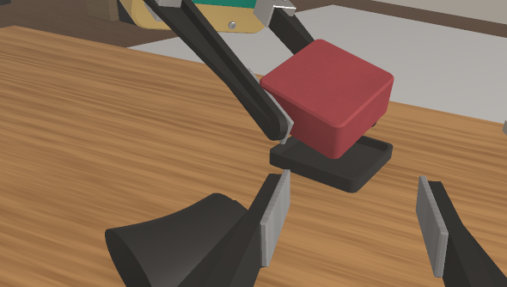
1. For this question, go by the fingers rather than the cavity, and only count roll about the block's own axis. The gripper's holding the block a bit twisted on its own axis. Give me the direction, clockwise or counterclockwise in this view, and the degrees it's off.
Counterclockwise, 18°
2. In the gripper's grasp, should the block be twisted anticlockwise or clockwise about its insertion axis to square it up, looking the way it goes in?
Clockwise
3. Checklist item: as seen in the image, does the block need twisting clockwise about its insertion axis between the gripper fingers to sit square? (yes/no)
Yes
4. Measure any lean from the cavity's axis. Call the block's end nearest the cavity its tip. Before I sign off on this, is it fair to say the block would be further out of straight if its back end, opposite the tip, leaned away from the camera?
No
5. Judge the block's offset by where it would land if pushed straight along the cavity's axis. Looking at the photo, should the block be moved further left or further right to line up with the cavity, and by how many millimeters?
Further right, 6.1 mm
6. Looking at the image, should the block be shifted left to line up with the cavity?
No
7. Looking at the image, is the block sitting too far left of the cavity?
Yes
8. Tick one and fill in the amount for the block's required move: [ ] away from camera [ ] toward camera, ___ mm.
Away from camera, 8.4 mm
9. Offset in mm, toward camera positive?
8.4 mm
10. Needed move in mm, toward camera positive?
-8.4 mm
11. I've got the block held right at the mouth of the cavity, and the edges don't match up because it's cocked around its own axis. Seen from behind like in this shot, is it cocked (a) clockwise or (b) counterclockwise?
a
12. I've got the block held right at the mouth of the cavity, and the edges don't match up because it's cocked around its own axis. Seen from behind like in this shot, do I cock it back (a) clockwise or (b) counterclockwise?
b
